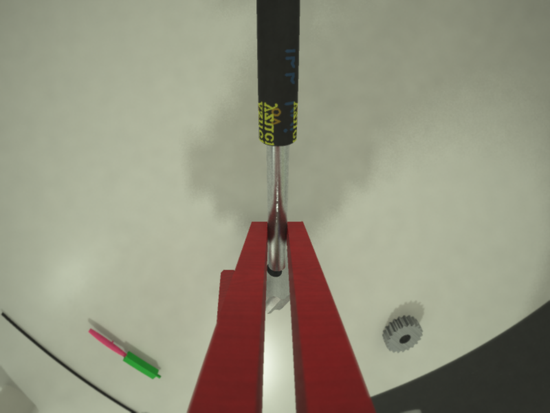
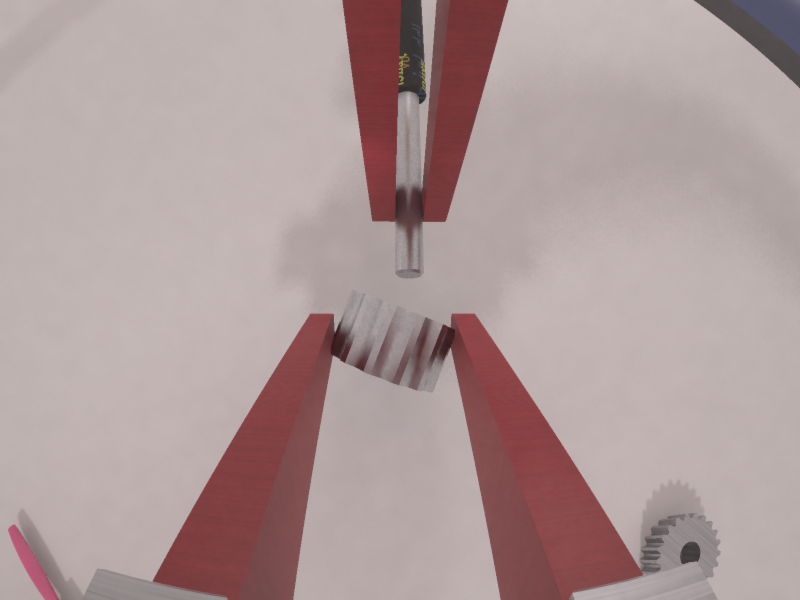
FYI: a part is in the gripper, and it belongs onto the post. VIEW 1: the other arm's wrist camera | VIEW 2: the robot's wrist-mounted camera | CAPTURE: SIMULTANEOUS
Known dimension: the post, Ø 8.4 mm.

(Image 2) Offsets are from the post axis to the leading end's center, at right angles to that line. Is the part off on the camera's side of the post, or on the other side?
the other side
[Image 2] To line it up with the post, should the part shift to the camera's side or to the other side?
the camera's side
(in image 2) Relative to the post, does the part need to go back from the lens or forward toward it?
Forward toward the lens, 6 mm.
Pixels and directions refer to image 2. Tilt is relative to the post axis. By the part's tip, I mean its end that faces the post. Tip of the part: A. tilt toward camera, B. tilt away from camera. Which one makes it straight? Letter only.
B
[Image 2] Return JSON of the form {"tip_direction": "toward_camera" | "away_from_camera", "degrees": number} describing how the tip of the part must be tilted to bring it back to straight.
{"tip_direction": "away_from_camera", "degrees": 10}
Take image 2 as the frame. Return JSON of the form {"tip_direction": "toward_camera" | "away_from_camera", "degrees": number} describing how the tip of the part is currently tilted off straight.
{"tip_direction": "toward_camera", "degrees": 10}
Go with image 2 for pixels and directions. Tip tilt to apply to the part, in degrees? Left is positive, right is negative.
+22°
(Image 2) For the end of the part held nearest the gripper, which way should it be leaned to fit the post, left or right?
right
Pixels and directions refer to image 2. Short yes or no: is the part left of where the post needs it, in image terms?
Yes
